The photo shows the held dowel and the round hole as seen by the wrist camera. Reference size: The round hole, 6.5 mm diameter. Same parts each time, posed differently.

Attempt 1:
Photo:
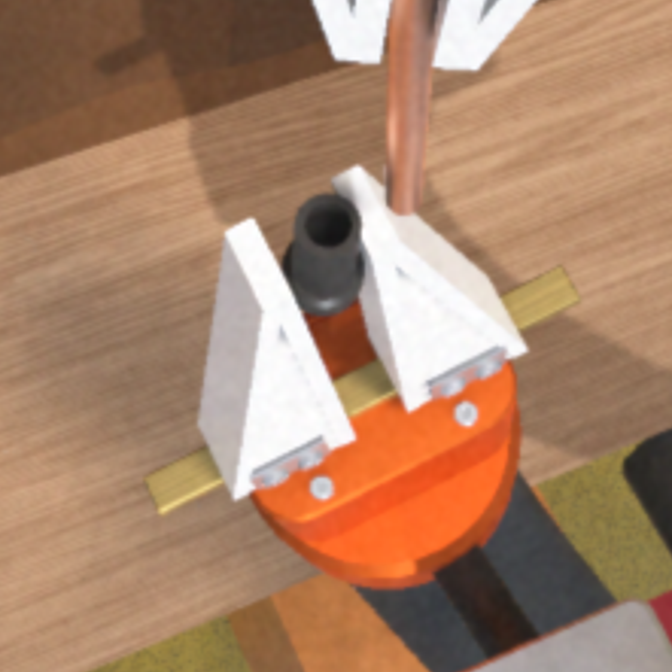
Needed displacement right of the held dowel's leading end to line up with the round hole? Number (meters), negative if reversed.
-0.0091

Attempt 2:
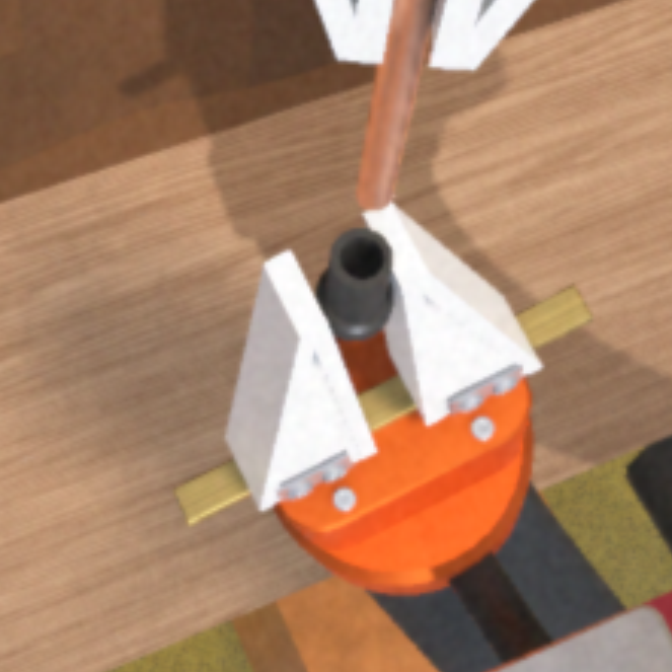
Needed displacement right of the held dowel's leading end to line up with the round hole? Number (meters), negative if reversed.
0.0000
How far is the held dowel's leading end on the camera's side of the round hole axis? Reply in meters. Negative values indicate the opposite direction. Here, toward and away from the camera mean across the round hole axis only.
0.0000

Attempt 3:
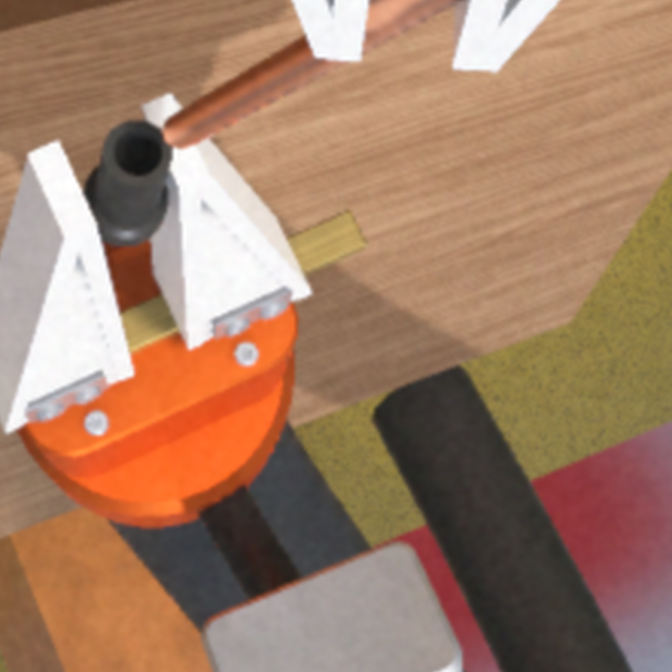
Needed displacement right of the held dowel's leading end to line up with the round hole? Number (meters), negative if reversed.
-0.0044
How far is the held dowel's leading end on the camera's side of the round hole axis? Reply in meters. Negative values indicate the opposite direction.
-0.0012
